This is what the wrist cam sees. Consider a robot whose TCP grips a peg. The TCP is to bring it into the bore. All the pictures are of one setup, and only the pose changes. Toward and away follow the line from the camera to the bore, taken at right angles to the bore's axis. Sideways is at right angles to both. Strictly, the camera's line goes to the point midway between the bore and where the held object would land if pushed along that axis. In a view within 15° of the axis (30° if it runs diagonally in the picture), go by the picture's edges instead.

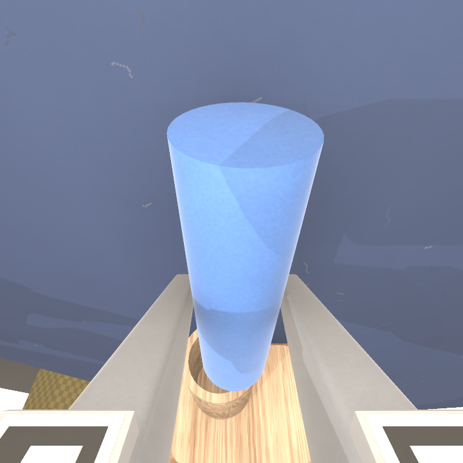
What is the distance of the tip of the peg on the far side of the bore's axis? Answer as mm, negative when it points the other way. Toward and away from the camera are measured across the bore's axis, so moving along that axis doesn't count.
-2

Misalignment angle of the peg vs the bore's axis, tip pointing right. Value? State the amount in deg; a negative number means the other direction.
-1

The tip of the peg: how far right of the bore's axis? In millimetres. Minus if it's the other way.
+6

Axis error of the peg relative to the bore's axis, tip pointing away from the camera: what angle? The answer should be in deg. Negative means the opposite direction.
-5
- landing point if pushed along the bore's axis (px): [233, 362]
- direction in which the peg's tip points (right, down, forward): [-0.01, 0.72, 0.69]

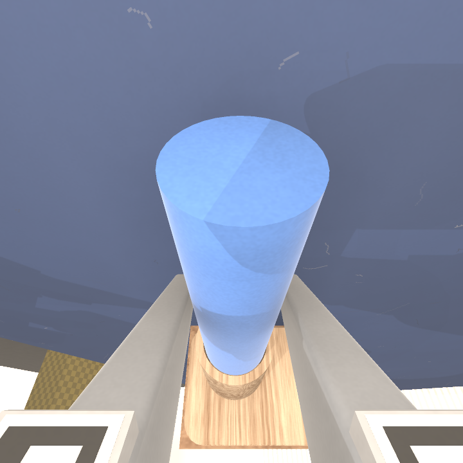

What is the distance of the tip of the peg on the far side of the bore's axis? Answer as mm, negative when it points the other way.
-1

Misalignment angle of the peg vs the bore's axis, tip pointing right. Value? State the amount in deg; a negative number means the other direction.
0

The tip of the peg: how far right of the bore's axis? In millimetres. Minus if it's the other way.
0

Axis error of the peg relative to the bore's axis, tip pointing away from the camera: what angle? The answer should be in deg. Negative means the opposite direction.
0
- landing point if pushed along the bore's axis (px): [235, 341]
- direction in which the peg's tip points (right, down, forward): [0.00, 0.61, 0.79]

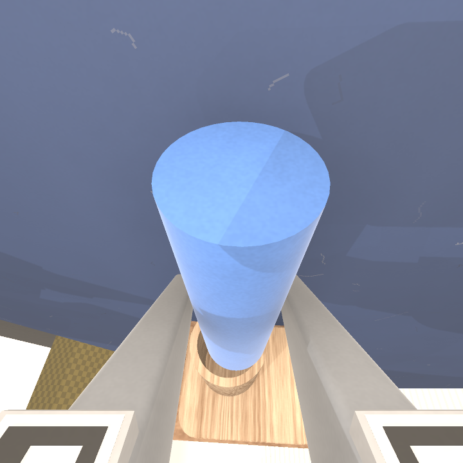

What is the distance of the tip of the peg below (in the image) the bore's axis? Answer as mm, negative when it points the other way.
-2

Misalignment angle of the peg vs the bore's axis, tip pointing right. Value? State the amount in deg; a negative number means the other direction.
0

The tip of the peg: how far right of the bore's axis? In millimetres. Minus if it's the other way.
+3

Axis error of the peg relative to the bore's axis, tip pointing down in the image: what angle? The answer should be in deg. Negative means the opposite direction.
0
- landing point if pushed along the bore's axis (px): [235, 338]
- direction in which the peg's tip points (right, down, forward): [0.01, 0.58, 0.82]

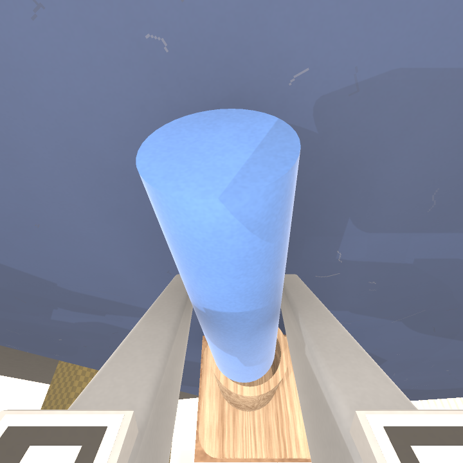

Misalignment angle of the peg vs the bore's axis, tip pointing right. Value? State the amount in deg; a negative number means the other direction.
+3

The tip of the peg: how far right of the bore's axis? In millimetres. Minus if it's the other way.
-2

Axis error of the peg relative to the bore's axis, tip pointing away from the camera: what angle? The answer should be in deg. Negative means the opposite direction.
-2
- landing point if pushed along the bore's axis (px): [243, 350]
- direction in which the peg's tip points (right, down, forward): [0.08, 0.67, 0.74]

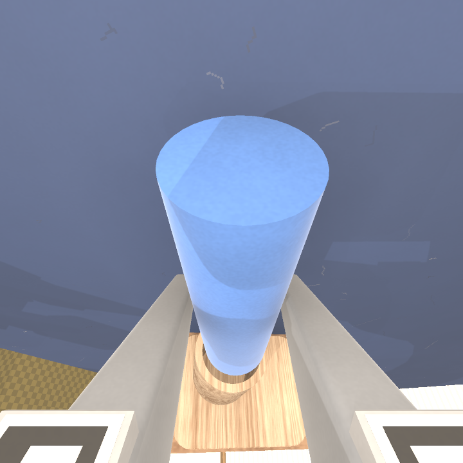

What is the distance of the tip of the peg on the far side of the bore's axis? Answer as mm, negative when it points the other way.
0

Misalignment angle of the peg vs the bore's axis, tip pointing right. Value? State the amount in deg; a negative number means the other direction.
+7

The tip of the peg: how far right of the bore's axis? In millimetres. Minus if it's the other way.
0

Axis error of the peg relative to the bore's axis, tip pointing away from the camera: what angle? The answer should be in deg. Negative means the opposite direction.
+4
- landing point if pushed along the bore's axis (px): [231, 349]
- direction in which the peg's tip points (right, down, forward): [0.00, 0.62, 0.79]

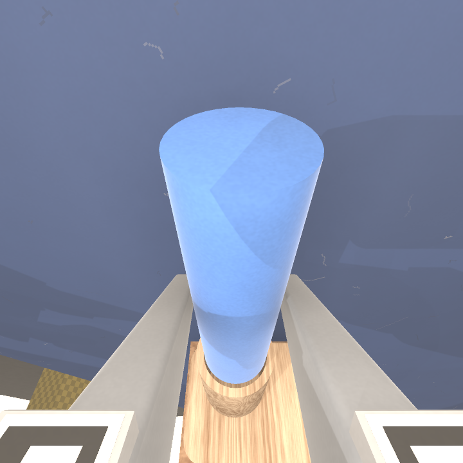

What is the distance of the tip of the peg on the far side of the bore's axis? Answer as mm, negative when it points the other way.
0

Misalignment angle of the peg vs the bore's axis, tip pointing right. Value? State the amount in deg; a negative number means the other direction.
0

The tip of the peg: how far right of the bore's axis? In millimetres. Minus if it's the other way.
0

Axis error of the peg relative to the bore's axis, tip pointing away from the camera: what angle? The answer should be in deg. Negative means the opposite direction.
0
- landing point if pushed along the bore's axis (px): [235, 353]
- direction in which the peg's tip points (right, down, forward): [0.00, 0.68, 0.74]

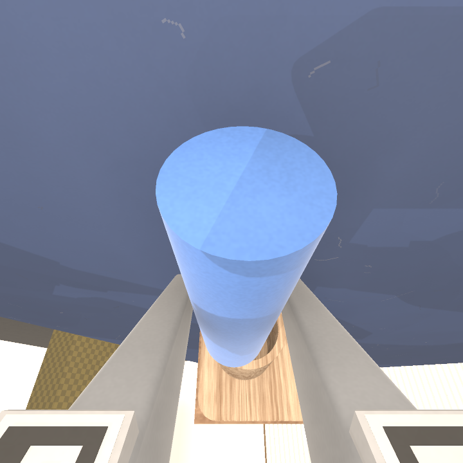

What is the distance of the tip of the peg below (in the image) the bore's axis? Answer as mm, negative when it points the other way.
+4

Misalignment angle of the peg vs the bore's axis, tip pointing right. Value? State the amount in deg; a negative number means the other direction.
-1

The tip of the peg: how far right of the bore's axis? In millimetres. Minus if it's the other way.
-7

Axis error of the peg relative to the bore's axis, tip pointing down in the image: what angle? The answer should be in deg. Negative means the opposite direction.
0
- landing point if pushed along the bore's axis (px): [233, 335]
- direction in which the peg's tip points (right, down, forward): [-0.01, 0.55, 0.83]

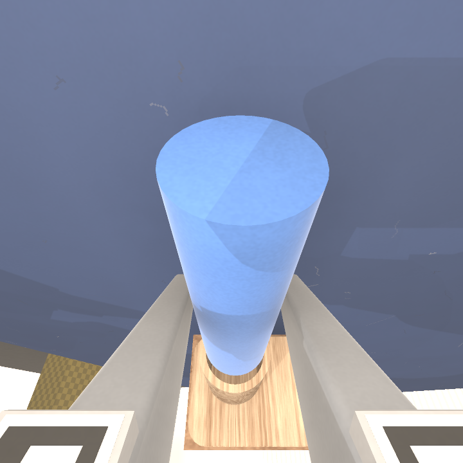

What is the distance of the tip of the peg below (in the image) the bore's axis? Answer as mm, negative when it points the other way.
0

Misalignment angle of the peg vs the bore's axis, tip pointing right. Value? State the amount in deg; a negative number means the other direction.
0

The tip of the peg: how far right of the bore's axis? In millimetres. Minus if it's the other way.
0

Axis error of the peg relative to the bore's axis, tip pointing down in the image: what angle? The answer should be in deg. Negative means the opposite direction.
0
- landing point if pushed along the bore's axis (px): [234, 351]
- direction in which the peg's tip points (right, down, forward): [0.00, 0.62, 0.79]
